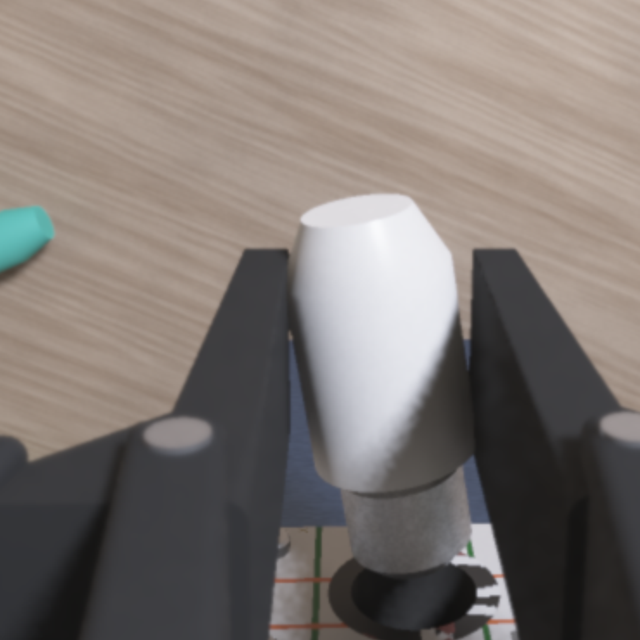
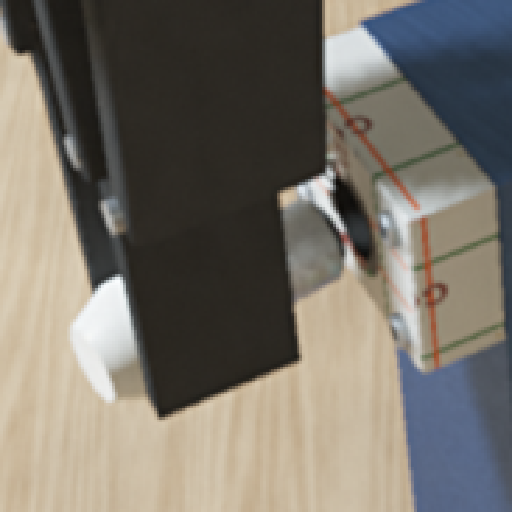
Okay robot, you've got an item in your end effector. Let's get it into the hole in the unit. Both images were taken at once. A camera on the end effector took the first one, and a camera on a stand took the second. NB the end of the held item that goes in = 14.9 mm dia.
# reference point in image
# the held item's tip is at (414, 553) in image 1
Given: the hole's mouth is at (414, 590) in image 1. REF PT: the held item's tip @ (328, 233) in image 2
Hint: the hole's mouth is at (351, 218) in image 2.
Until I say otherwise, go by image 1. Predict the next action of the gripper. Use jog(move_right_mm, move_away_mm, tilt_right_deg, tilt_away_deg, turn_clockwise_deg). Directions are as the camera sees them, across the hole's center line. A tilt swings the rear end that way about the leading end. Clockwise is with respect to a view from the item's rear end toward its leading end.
jog(0.1, -1.3, 10, 0, 0)
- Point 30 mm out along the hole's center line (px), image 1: (418, 359)
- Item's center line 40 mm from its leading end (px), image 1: (362, 242)
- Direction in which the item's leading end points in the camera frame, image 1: [0.15, 0.97, 0.21]
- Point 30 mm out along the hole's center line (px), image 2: (180, 285)
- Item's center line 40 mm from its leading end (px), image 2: (113, 352)
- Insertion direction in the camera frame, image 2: [0.87, -0.31, 0.39]
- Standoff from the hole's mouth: 4.2 mm
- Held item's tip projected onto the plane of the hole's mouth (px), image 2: (352, 223)
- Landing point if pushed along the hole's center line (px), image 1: (413, 584)
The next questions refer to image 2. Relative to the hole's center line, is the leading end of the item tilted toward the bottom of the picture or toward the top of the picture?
Up
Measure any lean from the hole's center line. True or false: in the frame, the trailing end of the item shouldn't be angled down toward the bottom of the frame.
True
